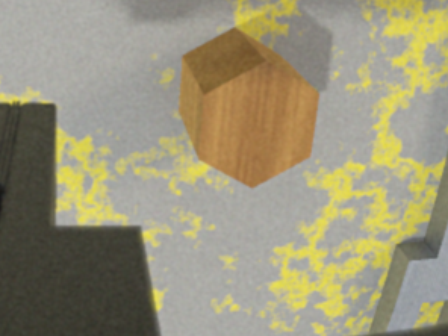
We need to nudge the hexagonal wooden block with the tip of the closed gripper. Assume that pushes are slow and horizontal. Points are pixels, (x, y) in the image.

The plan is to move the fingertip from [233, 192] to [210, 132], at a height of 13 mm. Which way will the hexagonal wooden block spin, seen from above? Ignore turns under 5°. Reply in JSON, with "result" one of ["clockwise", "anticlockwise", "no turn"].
{"result": "clockwise"}

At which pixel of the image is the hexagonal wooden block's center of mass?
[243, 103]

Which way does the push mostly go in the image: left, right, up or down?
up
